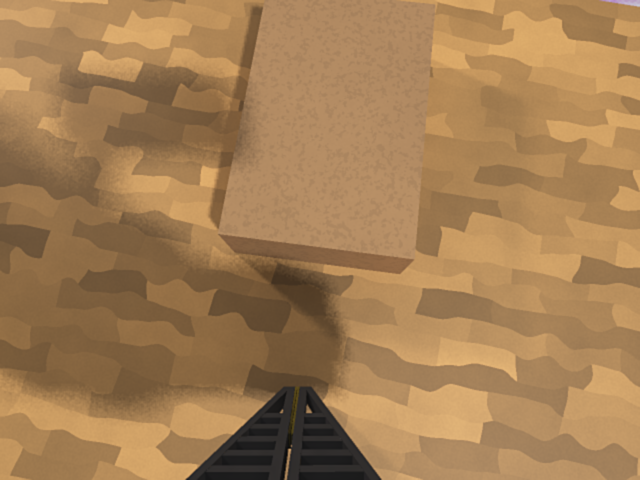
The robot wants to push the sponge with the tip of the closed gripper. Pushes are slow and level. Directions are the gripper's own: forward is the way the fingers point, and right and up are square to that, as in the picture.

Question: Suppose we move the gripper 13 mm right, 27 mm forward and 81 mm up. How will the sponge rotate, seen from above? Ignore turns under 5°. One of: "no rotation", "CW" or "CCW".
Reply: no rotation

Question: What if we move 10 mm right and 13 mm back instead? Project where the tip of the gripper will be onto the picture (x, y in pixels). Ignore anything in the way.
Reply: (323, 408)

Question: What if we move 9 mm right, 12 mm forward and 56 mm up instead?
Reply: (321, 244)
